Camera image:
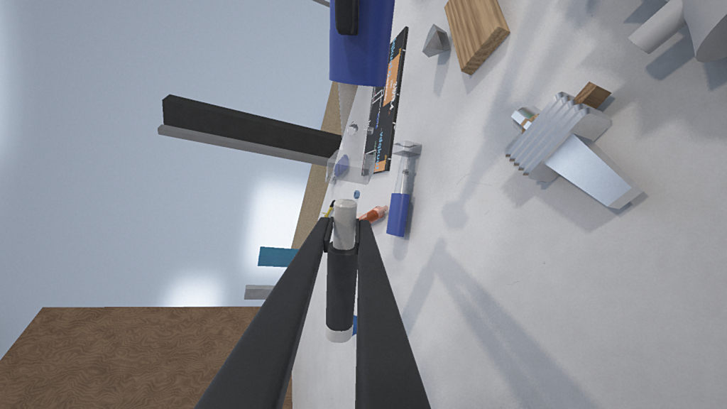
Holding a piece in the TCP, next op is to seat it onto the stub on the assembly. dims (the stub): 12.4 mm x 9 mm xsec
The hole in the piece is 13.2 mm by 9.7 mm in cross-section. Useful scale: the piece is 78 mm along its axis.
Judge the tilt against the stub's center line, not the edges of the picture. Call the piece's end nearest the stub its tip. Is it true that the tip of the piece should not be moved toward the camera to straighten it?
No

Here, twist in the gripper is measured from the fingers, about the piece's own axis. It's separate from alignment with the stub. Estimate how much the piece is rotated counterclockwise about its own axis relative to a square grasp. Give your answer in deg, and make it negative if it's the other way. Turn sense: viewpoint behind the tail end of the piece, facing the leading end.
0

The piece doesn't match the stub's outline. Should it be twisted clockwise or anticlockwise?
anticlockwise

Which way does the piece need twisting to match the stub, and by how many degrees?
Counterclockwise, 13°

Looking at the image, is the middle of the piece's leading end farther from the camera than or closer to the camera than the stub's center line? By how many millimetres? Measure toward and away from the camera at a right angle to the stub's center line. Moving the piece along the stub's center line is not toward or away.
farther, 1 mm

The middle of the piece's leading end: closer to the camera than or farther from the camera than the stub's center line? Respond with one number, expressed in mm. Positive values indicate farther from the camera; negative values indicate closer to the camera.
1

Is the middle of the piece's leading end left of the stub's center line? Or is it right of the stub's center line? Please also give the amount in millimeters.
right, 2 mm
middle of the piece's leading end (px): x=351, y=174
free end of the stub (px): x=345, y=201
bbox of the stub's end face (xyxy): [336, 198, 355, 205]
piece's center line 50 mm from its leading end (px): x=358, y=64
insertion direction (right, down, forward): [-0.08, 0.90, 0.44]
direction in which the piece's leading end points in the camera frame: [-0.08, 0.83, 0.55]
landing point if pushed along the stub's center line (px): x=349, y=201
